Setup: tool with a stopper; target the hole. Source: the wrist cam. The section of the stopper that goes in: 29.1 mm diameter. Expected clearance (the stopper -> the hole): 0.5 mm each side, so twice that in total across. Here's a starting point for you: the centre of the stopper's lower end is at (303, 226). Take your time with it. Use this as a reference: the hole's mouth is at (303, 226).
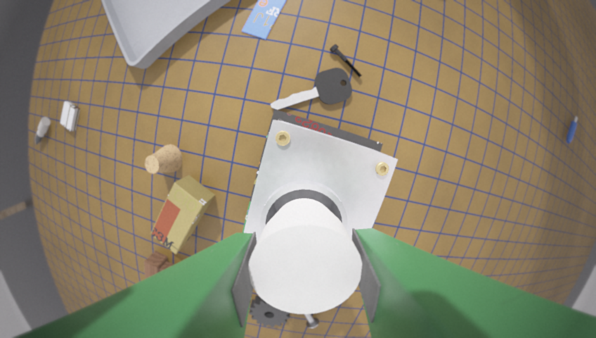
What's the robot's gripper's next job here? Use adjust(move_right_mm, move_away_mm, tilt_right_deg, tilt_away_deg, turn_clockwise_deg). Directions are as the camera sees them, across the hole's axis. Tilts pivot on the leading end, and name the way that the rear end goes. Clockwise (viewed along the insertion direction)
adjust(0.0, -0.2, 0, 0, 0)
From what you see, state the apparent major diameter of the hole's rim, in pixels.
77 px
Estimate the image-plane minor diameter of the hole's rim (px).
69 px
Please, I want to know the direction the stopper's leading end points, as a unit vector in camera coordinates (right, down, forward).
[0.01, -0.20, 0.98]
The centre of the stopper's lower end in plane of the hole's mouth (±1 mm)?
Yes
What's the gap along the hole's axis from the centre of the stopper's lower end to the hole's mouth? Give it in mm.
0.1 mm
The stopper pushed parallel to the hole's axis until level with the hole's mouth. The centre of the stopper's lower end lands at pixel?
(303, 226)
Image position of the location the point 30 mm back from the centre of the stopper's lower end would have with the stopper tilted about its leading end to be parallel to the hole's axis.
(305, 273)
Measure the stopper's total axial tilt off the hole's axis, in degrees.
0°
